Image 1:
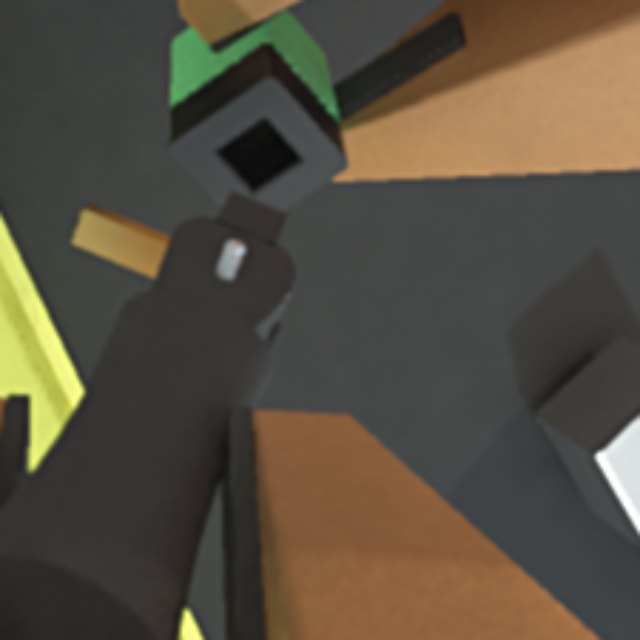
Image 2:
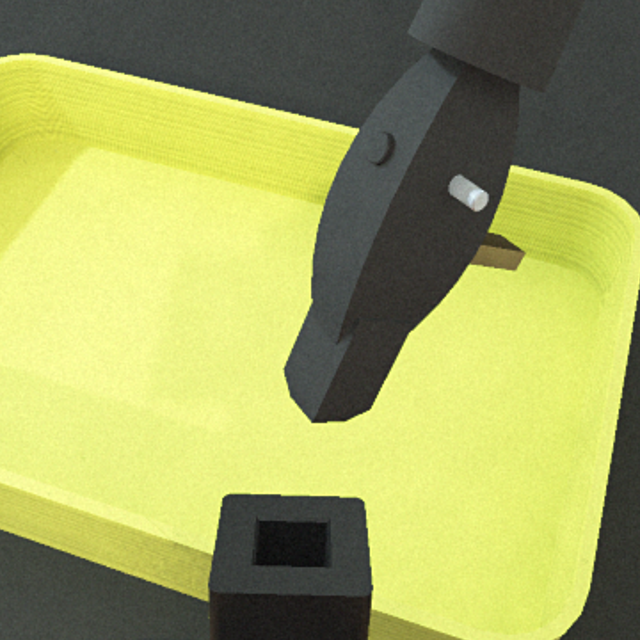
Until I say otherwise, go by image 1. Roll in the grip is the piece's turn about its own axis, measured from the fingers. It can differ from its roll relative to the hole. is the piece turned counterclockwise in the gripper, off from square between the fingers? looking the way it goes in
no
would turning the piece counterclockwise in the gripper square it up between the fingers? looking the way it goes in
yes
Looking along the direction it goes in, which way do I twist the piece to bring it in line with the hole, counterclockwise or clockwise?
Twist it 33° clockwise.
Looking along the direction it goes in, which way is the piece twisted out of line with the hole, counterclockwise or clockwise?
It's twisted 33° counterclockwise out of line.
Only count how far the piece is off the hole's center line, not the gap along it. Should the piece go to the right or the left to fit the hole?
It should go to the right.
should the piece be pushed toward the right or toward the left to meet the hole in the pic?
toward the right
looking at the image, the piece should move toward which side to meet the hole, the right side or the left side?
the right side
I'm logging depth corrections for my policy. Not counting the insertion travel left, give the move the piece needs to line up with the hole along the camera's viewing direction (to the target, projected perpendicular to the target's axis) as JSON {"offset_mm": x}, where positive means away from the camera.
{"offset_mm": 1.2}
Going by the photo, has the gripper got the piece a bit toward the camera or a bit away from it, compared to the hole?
A bit toward the camera, 1.2 mm.
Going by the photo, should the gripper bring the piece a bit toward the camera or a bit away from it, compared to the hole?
A bit away from the camera, 1.2 mm.
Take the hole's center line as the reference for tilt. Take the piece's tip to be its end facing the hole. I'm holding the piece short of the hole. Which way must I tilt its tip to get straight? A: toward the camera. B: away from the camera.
A
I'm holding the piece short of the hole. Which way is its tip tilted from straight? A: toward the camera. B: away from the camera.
B
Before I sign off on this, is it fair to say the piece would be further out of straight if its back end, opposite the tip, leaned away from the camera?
No
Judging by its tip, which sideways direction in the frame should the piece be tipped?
Left
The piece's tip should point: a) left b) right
a
